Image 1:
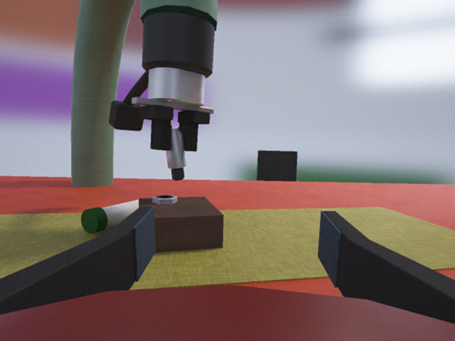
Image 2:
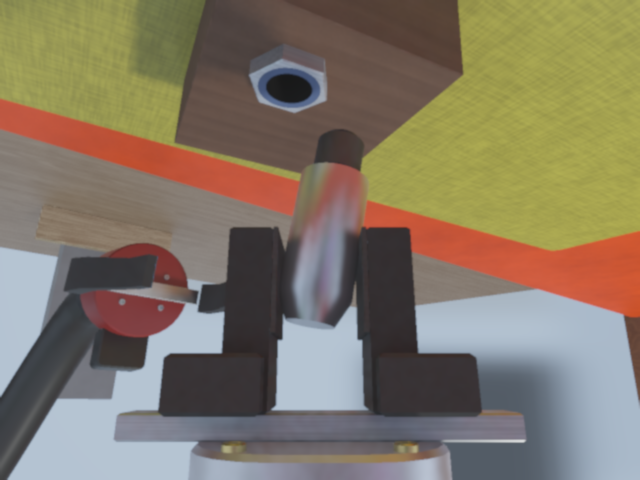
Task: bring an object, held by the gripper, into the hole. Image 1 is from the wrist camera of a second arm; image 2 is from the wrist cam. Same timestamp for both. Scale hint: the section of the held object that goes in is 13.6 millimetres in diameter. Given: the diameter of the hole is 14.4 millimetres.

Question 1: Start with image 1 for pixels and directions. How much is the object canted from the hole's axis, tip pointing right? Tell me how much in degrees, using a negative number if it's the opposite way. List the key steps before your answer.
Tip at (178, 179)
50 mm back along its center line: (173, 133)
If it were straight, that would be at (179, 133)
The difference has a component of 5.9 px left
At about 0.96 px/mm, that's 5.9 / 0.96 = 6.1 mm
Its tail end leans asin(6.1 / 50) = 7° that way, so its tip points right
Answer: 7
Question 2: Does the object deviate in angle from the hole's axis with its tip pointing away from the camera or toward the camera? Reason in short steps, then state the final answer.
If it were straight, the object would be seen about 82° from end-on
It's seen about 79° from end-on
Its tail end leans 82 - 79 = 3° toward the camera, so its tip points away from the camera
Answer: Away
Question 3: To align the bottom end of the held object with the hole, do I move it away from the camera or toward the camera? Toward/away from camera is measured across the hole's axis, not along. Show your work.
Image 1: tip at (178, 179), hole at (165, 196)
Image 2: tip at (342, 138), hole at (289, 89)
Let g be the gap along the axis, d the offset away from image 1's camera, and s the offset to the right in image 1
s ≈ 13.9 mm
In image 1 it looks 18.3 mm out along the axis: 0.98 g + 0.19 d = 18.3
In image 2 it looks 12.1 mm out along the axis: 0.8 g - 0.54 d + 0.25 s = 12.1
Solving: g = 16.9 mm, d = 9.1 mm
Answer: Toward
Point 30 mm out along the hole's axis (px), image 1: (165, 168)
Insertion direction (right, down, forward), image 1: [-0.03, 0.99, 0.11]
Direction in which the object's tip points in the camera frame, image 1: [0.09, 0.98, 0.17]
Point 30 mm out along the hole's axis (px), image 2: (283, 177)
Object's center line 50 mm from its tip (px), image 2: (313, 305)
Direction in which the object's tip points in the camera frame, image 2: [0.17, -0.93, 0.33]
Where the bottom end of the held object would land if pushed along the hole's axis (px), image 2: (343, 89)
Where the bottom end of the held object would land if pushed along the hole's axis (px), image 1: (178, 195)
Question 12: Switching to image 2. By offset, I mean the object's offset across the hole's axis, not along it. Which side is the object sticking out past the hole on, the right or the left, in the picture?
right
